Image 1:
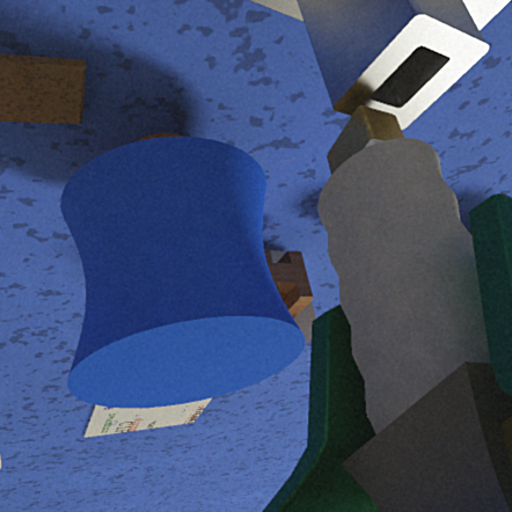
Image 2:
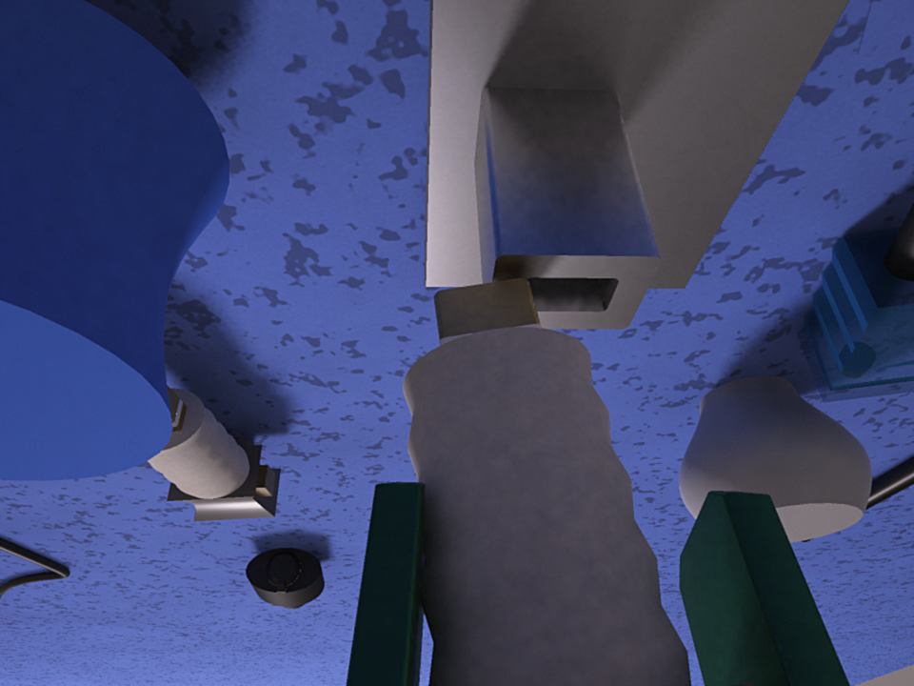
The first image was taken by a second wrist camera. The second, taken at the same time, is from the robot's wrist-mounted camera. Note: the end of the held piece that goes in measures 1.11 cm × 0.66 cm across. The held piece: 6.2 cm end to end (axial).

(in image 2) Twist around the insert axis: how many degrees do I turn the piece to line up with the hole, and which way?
8°, clockwise
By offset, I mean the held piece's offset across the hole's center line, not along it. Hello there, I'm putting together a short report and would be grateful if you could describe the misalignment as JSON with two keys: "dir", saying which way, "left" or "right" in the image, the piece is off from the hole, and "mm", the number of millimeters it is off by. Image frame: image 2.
{"dir": "left", "mm": 10}
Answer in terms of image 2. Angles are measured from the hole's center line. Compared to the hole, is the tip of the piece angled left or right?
Left.
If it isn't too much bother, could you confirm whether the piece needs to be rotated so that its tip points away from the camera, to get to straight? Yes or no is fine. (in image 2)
No
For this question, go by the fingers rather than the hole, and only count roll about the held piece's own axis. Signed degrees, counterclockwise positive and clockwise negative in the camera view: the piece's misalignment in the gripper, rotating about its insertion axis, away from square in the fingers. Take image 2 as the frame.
6°
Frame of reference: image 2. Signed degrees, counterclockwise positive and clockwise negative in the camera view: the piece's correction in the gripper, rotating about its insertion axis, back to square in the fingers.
-6°
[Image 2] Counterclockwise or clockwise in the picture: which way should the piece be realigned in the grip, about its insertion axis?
clockwise
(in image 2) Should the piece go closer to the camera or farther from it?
Farther
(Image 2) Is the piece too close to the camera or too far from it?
Too close
